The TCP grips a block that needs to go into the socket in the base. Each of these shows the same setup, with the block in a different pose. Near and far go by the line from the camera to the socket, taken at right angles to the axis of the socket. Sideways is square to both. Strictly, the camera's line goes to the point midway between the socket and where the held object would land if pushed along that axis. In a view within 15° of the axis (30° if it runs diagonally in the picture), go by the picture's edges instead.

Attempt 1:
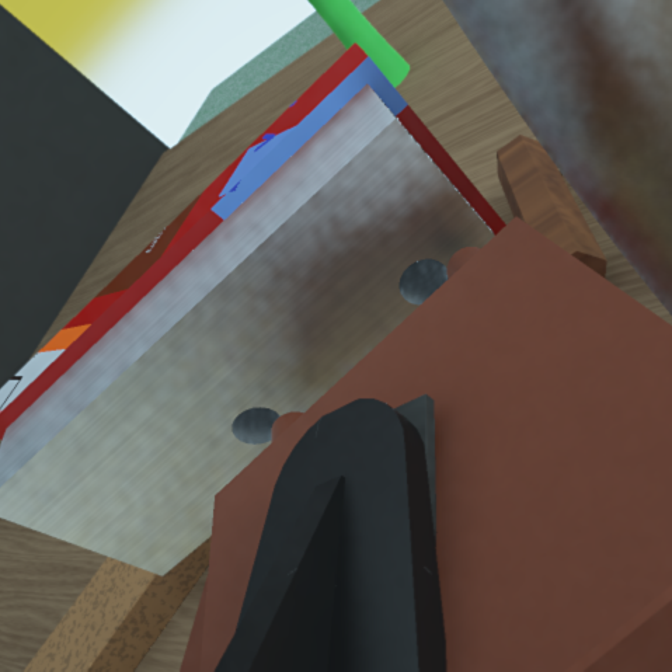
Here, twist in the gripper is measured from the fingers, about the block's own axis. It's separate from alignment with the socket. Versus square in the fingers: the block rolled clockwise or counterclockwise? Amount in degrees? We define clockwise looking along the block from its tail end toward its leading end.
0°
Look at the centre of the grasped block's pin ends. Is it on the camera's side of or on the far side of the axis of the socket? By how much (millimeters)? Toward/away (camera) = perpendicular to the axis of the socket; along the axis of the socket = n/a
2.5 mm to the camera's side
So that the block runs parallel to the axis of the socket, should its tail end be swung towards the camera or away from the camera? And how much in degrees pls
10° away
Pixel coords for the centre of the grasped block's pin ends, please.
[379, 349]
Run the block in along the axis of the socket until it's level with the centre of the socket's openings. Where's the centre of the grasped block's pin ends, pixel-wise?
[372, 331]
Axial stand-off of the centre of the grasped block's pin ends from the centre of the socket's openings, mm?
4.8 mm

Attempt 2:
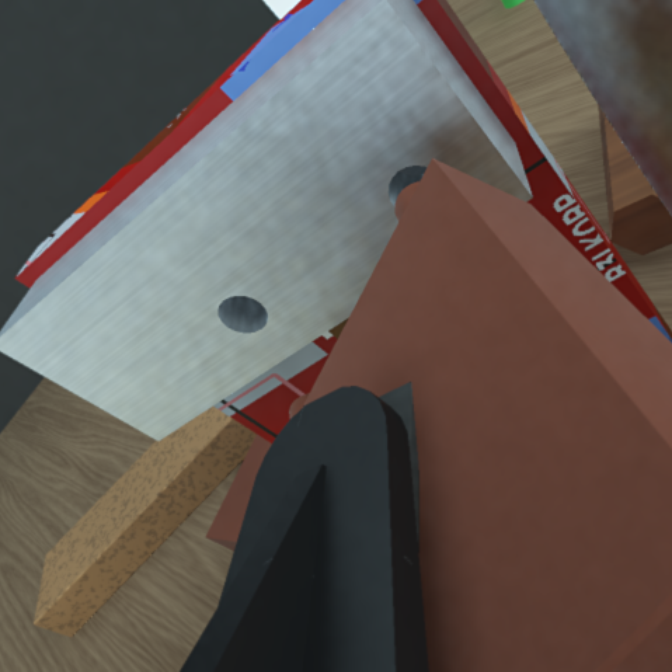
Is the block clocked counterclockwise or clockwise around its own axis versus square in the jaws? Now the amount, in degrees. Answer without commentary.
22° counterclockwise
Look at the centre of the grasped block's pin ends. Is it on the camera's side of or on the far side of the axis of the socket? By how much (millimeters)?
1.5 mm to the far side
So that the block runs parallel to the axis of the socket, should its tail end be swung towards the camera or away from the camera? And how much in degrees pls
9° away
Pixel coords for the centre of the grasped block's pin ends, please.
[360, 314]
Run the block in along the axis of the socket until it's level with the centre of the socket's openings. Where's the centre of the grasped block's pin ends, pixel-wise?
[363, 270]
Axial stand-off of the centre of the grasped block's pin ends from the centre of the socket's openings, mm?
10.4 mm

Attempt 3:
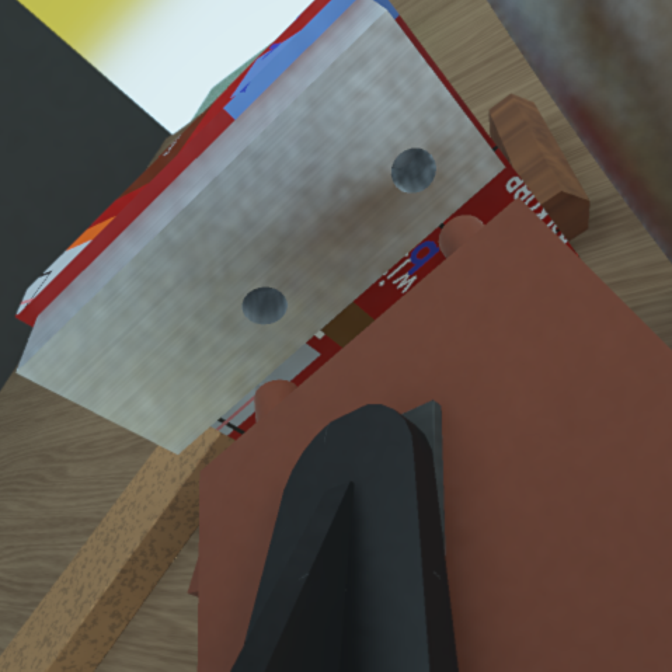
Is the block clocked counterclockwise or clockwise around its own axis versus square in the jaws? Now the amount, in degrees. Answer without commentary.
0°
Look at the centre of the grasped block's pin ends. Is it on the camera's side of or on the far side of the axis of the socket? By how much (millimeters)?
0.0 mm
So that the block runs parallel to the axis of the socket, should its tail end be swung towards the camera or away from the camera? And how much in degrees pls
0°
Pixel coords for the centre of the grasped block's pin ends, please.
[365, 318]
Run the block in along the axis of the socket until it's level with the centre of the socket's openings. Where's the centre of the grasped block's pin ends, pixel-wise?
[337, 240]
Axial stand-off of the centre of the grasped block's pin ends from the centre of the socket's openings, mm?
25.0 mm

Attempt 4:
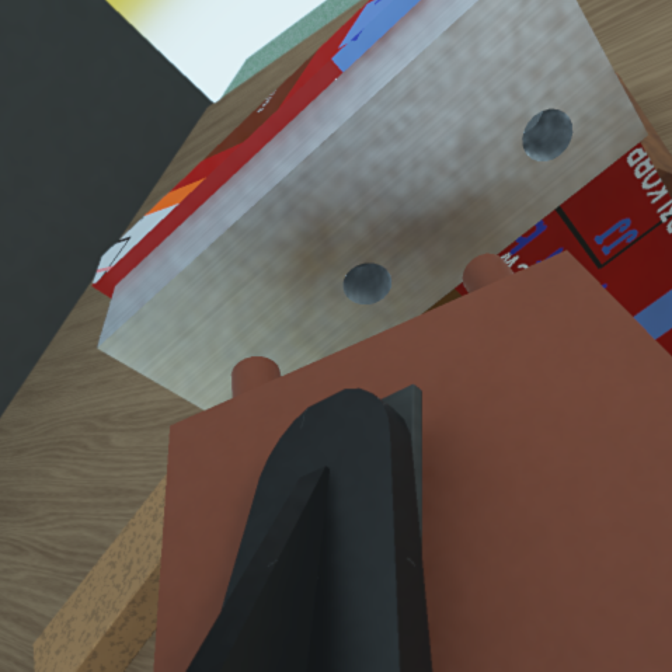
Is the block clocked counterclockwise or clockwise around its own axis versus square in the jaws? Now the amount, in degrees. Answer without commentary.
20° clockwise
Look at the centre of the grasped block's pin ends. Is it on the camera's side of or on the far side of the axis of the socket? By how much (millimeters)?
4.3 mm to the far side
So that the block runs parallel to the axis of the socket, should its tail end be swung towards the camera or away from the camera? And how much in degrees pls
1° away
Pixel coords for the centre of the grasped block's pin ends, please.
[370, 322]
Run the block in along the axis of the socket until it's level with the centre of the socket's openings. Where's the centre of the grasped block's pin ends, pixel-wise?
[358, 277]
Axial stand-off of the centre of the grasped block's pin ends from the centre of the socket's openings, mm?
12.1 mm

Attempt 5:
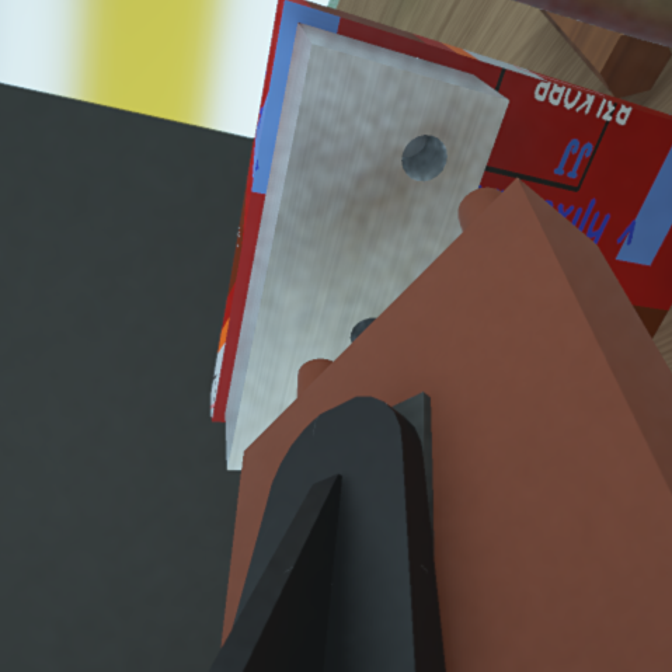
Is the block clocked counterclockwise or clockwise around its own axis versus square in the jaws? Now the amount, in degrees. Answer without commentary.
11° counterclockwise
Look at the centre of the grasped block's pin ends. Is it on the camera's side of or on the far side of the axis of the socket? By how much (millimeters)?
8.3 mm to the camera's side
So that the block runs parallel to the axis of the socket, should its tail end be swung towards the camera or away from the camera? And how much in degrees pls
3° towards
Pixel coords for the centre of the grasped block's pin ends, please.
[394, 297]
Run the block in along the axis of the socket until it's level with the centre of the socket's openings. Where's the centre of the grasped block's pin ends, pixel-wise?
[360, 223]
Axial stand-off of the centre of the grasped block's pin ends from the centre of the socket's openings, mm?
24.6 mm

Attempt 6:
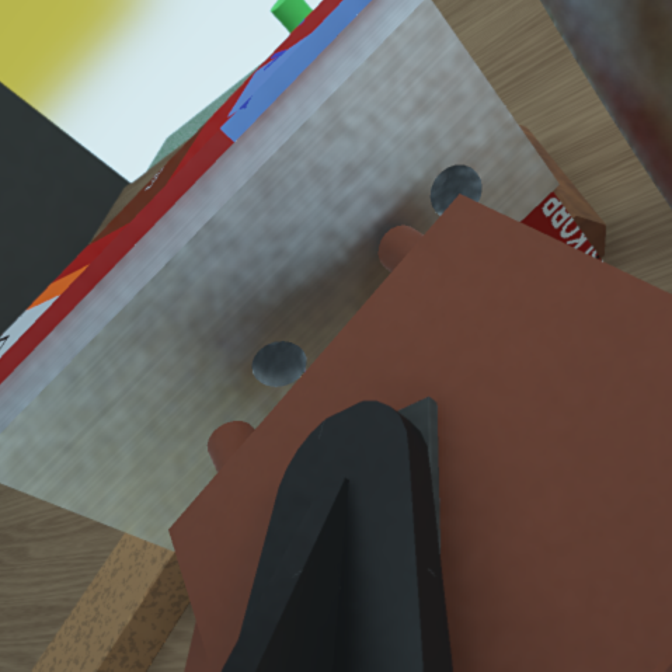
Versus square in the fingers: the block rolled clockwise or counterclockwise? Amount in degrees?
0°
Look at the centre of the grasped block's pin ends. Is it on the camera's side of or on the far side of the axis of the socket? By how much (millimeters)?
3.4 mm to the far side
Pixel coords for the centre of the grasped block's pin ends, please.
[314, 342]
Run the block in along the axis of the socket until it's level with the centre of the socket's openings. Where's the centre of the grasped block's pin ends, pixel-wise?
[309, 330]
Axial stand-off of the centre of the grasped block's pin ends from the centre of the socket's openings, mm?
3.4 mm

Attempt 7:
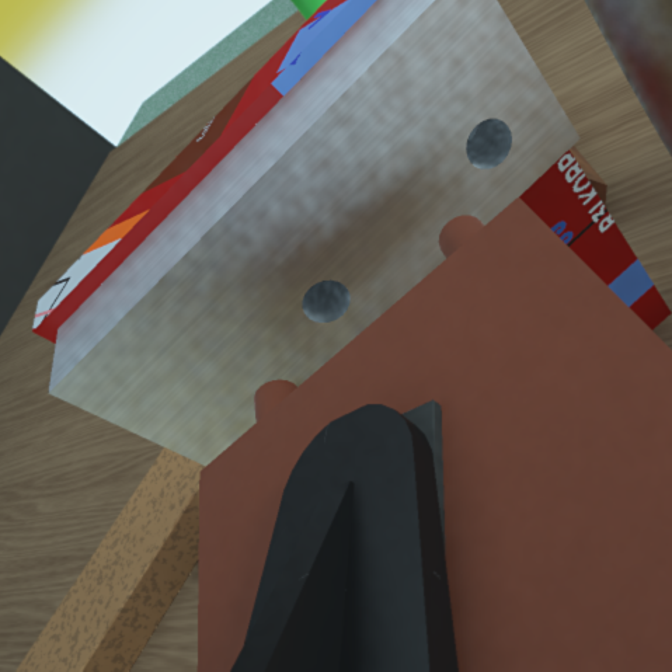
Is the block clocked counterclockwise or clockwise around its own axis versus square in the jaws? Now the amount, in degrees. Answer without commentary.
0°
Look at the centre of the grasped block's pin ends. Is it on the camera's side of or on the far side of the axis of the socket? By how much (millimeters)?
0.7 mm to the far side
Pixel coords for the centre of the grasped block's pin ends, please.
[365, 318]
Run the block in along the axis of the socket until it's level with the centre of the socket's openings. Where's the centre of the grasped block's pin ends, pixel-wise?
[341, 275]
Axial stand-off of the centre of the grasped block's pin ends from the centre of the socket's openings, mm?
13.2 mm

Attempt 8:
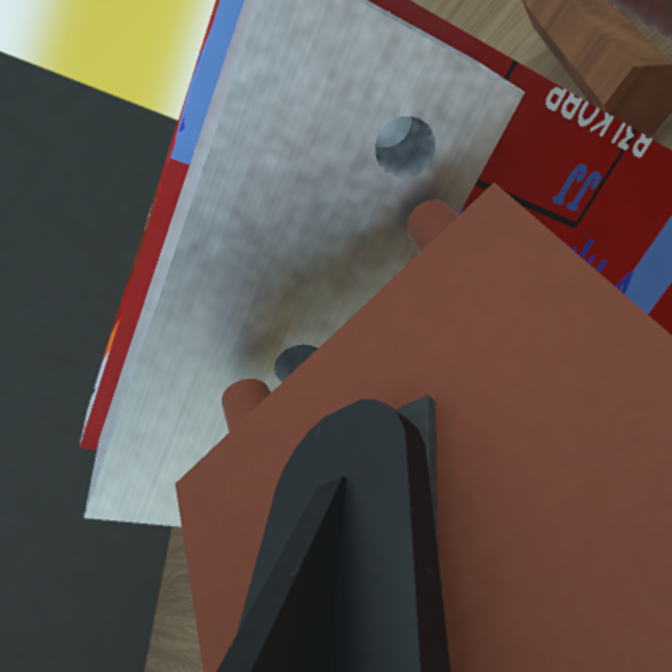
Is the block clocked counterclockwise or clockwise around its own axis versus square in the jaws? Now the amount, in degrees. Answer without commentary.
0°
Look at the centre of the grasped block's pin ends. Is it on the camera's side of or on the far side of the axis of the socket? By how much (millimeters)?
4.5 mm to the far side
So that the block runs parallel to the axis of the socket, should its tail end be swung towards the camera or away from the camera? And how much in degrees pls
5° towards
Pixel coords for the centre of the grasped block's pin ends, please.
[334, 309]
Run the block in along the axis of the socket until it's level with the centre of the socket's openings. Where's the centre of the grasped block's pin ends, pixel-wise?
[331, 301]
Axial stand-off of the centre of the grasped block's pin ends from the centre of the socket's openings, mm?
2.3 mm
